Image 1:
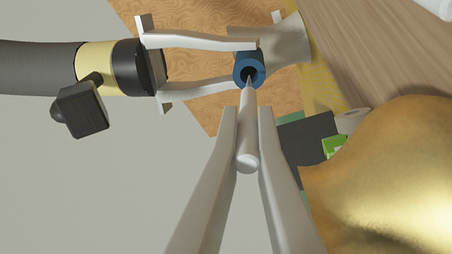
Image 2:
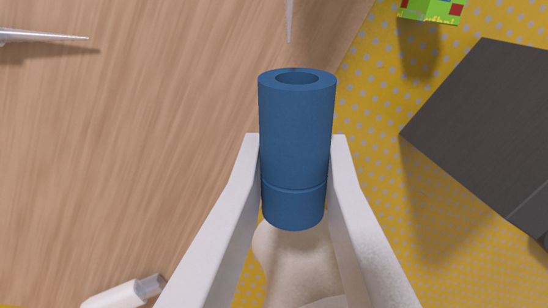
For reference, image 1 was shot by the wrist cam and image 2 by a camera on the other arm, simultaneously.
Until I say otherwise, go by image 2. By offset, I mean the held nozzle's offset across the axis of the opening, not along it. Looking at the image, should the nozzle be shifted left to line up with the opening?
No
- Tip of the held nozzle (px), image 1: (249, 75)
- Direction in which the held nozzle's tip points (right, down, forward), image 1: [0.08, -0.49, 0.87]
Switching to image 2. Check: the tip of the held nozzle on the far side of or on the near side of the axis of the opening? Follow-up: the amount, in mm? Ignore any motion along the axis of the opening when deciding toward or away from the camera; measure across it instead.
0.5 mm to the far side
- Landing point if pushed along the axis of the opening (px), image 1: (249, 71)
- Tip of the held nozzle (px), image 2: (288, 43)
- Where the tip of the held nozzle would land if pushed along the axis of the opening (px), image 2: (288, 77)
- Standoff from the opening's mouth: 10.4 mm
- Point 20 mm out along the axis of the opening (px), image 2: (299, 8)
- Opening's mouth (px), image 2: (296, 77)
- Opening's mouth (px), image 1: (249, 75)
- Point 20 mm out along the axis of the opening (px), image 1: (248, 84)
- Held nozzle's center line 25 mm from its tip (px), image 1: (248, 88)
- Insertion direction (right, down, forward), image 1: [0.09, -0.49, 0.87]
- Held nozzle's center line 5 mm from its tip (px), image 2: (288, 25)
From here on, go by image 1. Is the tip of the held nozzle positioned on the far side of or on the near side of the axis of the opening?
Near side
